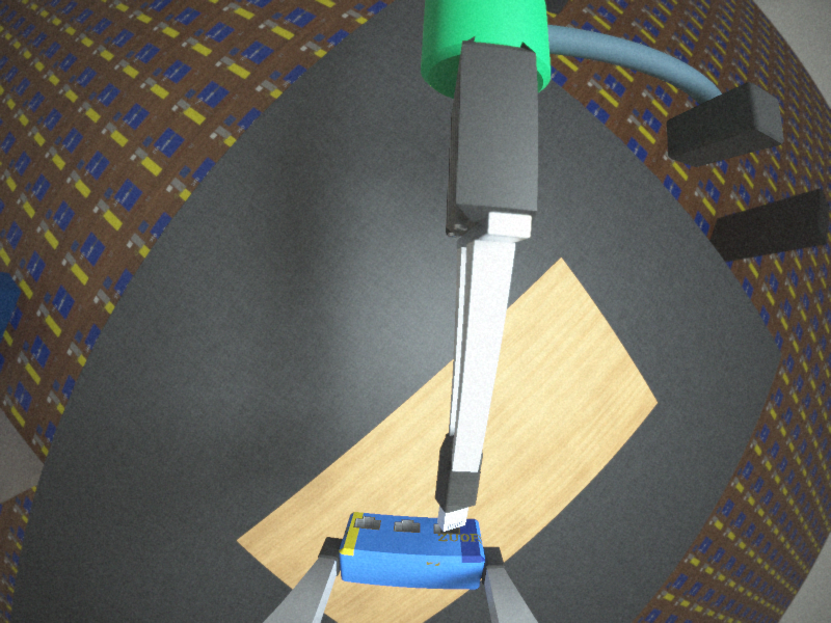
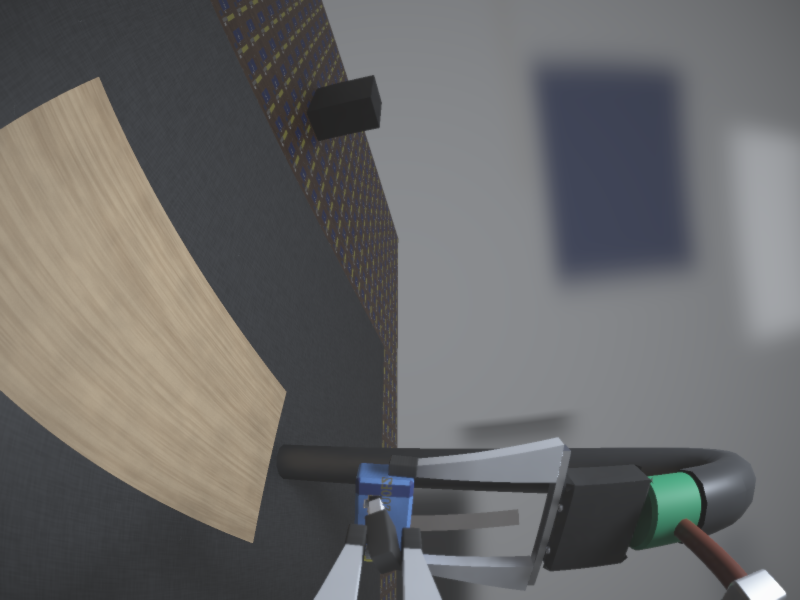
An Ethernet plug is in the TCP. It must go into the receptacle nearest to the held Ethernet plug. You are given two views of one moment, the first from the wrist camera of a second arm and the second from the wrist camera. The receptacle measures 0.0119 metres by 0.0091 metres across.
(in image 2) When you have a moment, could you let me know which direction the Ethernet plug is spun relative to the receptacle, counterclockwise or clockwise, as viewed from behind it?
Counterclockwise
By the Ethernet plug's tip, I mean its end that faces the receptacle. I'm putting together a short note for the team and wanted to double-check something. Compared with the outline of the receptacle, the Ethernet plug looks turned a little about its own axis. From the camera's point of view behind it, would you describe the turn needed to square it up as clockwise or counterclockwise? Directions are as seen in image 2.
Clockwise
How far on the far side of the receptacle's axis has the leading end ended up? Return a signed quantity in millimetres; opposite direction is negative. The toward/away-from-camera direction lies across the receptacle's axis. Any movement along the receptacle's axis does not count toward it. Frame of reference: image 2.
-1.6
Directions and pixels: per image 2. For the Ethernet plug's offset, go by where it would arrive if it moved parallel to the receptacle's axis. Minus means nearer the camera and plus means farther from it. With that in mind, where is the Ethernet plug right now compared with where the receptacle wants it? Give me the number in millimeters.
-1.6 mm
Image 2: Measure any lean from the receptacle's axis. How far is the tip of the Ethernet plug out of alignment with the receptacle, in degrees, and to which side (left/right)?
7 degrees, left
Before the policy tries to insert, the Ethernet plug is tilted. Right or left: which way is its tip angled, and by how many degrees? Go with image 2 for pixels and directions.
Left, 7 degrees
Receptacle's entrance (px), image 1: [446, 529]
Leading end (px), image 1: [451, 524]
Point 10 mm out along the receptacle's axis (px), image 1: [448, 513]
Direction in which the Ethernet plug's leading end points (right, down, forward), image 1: [-0.05, 0.97, 0.25]
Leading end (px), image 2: [378, 507]
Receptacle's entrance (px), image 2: [374, 504]
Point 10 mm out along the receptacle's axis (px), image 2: [373, 513]
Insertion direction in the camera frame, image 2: [0.00, -0.03, 1.00]
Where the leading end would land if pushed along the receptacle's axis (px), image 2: [378, 502]
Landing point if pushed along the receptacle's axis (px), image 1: [450, 532]
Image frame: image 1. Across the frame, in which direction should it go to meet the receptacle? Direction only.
left
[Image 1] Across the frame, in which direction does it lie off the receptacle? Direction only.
right
